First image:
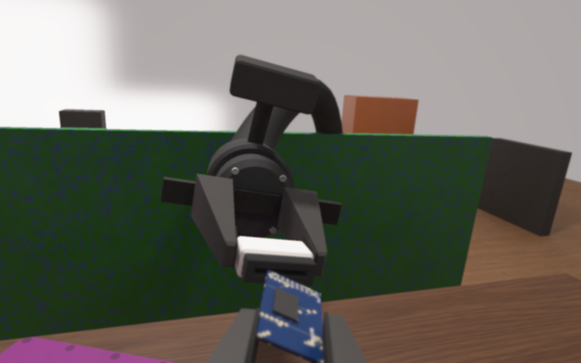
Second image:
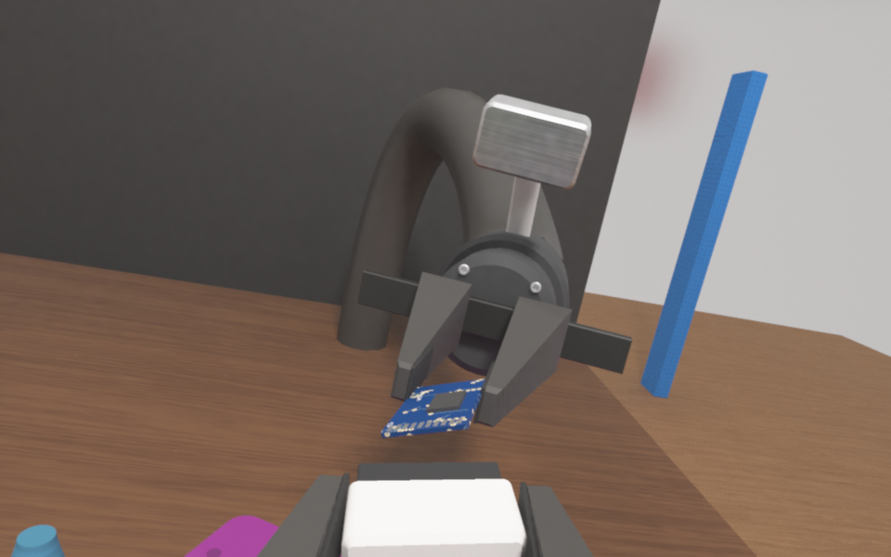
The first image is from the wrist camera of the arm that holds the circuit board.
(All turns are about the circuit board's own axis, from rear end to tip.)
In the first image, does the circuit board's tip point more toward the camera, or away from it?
Away
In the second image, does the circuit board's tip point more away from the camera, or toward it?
Toward
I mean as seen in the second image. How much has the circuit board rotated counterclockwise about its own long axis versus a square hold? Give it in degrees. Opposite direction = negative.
24
